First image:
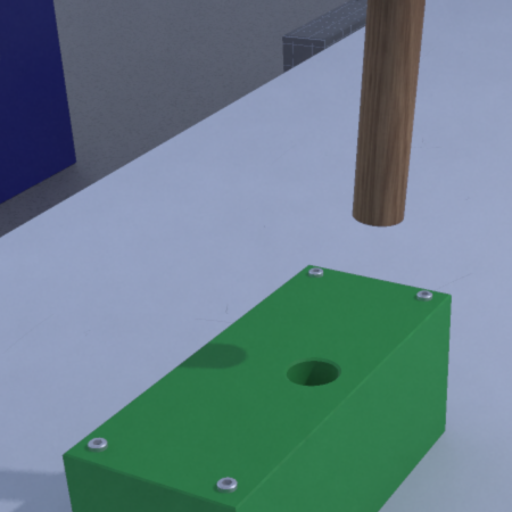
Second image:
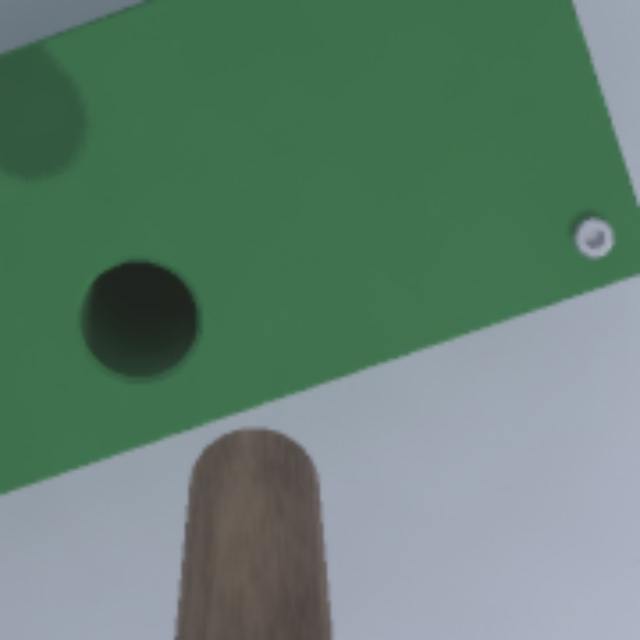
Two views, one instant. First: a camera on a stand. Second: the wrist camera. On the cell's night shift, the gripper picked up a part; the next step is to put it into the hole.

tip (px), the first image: (378, 215)
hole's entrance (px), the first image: (312, 371)
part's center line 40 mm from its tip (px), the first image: (393, 30)
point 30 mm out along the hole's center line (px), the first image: (309, 254)
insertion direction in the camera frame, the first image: [0.02, 0.83, 0.55]
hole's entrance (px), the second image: (138, 320)
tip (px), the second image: (254, 489)
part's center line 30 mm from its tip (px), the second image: (254, 624)
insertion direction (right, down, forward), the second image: [0.03, -0.21, 0.98]
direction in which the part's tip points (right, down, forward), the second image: [0.00, -0.28, 0.96]
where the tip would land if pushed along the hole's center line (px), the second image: (264, 397)
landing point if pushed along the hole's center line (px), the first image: (377, 364)
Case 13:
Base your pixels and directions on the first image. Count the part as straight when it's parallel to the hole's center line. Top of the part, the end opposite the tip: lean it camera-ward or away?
Away
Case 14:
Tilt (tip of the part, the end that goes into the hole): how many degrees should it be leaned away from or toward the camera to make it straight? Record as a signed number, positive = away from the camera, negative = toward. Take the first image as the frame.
-2°
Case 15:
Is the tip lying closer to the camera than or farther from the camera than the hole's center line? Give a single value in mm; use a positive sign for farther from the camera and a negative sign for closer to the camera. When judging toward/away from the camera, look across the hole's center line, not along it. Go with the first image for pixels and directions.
3
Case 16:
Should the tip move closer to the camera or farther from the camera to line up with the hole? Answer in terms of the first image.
closer
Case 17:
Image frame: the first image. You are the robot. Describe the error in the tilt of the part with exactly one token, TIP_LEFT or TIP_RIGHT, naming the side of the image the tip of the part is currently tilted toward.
TIP_LEFT
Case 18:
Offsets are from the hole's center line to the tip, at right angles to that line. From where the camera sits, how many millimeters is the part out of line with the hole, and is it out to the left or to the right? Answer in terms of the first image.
15 mm, to the right
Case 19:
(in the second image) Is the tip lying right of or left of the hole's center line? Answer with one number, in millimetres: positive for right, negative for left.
13
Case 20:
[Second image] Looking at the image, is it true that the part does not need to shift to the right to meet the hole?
Yes
